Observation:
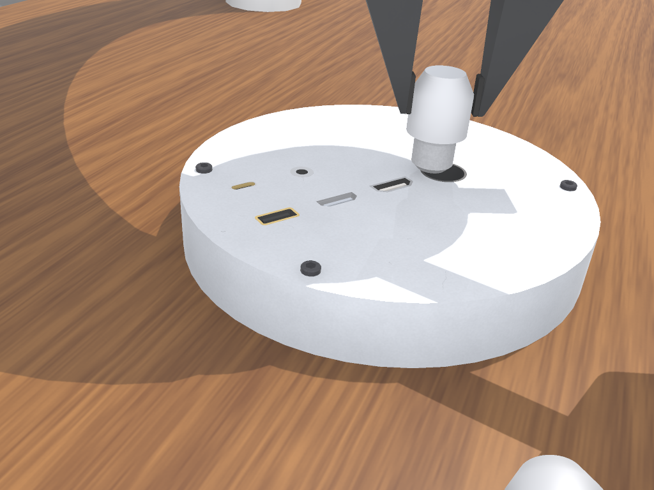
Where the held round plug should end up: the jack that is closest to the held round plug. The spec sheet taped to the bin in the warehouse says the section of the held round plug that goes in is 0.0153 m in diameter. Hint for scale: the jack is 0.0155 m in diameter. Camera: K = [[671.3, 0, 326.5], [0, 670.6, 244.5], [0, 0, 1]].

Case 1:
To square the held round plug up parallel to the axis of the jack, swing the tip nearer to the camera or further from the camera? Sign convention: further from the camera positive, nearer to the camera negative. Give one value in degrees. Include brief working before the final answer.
If it were straight, the held round plug would be seen about 65° from end-on
It's seen about 65° from end-on
Its top leans 65 - 65 = 0°
=> 0
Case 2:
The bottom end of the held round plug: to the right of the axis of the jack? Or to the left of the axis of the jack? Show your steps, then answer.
Tip at (431, 166), jack at (443, 171)
Gap along the axis ≈ 1.5 mm
Pushed straight in, it lands at (430, 170)
Its miss has a component of 12.8 px to the left
Scale that way ≈ 2.72 px/mm
Offset = 12.8 / 2.72 = 4.7 mm
=> Left
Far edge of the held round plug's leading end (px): (432, 161)
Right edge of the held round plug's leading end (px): (445, 168)
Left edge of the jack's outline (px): (422, 168)
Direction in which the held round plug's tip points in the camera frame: [-0.05, 0.84, 0.54]
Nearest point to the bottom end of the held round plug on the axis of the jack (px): (444, 167)
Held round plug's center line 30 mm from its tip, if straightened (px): (443, 88)
